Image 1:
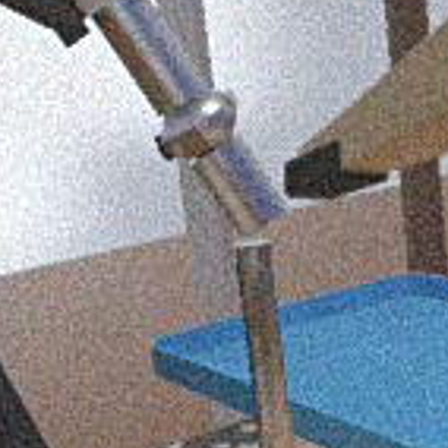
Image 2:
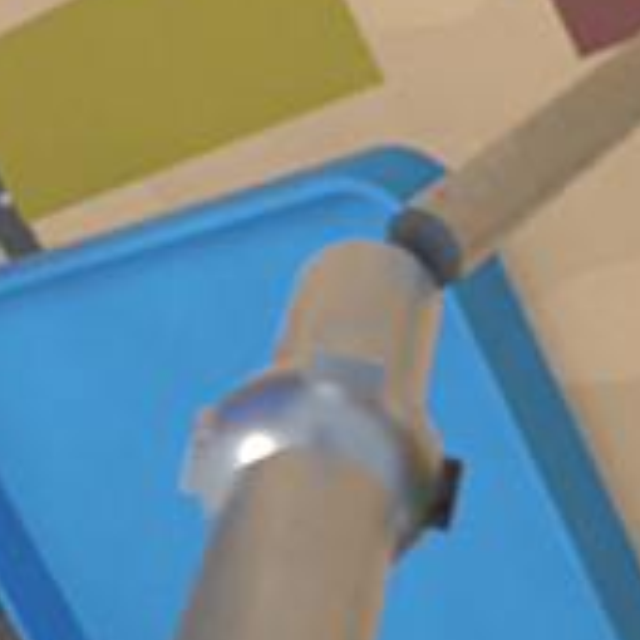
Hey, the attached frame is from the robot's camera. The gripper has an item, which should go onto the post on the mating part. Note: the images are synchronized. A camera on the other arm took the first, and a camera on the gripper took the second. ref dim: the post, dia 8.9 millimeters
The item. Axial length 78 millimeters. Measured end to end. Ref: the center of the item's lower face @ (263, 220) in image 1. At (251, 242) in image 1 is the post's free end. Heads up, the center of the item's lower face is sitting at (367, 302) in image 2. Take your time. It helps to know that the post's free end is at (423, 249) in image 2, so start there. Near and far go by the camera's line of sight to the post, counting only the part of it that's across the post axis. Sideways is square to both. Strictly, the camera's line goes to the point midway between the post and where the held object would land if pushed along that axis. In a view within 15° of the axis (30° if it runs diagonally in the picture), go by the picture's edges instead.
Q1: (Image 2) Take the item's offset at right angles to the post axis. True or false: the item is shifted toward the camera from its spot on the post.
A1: False
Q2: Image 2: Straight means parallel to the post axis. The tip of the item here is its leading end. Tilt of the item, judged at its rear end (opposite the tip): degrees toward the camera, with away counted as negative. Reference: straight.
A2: 21°
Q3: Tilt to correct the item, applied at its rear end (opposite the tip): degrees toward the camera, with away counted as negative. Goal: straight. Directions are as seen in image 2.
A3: -21°
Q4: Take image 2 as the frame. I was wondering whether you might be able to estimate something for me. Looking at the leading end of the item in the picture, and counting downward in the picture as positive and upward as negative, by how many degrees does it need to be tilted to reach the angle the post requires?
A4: +18°
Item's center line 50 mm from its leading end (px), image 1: (146, 48)
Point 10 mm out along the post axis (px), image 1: (246, 202)
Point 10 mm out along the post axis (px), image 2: (364, 295)
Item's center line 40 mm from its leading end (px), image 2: (297, 558)
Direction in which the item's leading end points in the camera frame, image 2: [0.00, -0.44, 0.90]
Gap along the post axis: 4.4 mm
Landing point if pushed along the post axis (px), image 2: (392, 282)
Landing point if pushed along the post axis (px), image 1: (265, 237)
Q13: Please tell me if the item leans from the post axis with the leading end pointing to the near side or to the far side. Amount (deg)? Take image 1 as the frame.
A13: Far side, 3 degrees
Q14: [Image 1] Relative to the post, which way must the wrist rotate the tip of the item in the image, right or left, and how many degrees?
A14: Left, 27 degrees
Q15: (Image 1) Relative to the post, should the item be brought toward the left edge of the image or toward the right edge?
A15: It should be brought toward the left edge.
